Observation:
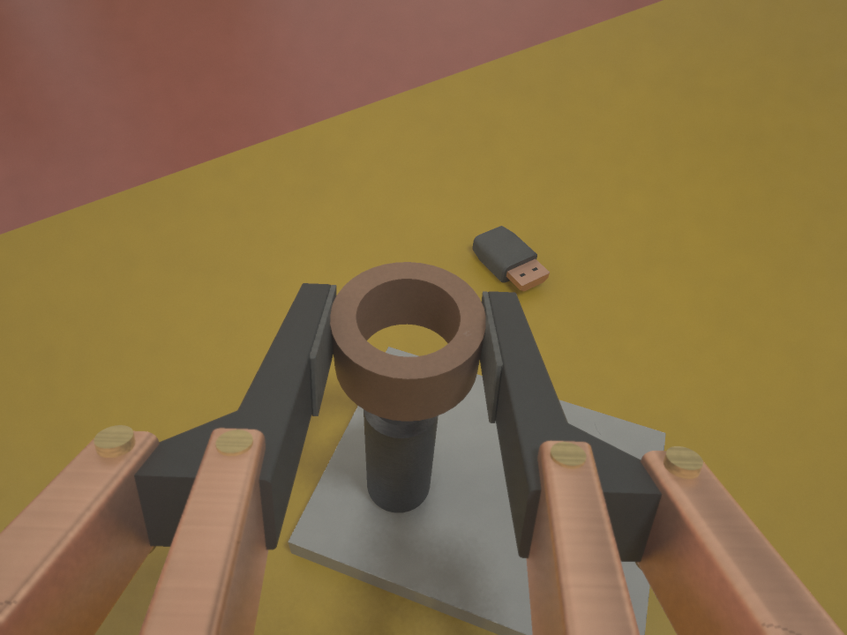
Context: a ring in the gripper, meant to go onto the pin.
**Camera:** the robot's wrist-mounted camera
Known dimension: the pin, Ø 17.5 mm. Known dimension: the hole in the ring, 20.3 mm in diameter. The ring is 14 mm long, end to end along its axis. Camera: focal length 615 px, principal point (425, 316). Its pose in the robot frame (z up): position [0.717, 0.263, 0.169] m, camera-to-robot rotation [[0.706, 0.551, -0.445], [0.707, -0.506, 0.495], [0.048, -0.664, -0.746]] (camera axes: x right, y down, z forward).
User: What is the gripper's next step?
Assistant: It's lined up and straight, so guide it straight on.
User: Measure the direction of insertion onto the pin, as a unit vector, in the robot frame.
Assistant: [0.00, 0.00, -1.00]
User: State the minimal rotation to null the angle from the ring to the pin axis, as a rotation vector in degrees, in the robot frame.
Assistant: [0, 0, 0]
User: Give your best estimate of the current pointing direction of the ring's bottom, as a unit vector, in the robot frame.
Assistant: [0.00, 0.00, -1.00]
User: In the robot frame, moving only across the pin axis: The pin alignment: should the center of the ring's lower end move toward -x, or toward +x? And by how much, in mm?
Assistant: 0 mm
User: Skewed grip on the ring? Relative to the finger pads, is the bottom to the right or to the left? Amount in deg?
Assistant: 0°
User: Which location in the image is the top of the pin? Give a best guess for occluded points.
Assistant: (401, 400)
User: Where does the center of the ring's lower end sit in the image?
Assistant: (406, 360)
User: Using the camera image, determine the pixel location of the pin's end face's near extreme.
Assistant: (400, 425)
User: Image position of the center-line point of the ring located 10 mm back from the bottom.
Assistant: (407, 330)
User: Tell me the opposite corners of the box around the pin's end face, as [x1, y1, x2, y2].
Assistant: [371, 376, 430, 425]
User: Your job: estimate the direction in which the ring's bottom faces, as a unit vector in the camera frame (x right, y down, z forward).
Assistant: [-0.05, 0.66, 0.75]
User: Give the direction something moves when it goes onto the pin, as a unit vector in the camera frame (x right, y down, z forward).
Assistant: [-0.05, 0.66, 0.75]
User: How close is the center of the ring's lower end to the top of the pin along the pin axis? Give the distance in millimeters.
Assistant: 14 mm
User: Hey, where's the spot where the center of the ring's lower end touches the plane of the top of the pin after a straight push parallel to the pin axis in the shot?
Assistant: (405, 397)
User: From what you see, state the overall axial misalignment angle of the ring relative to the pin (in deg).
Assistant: 0
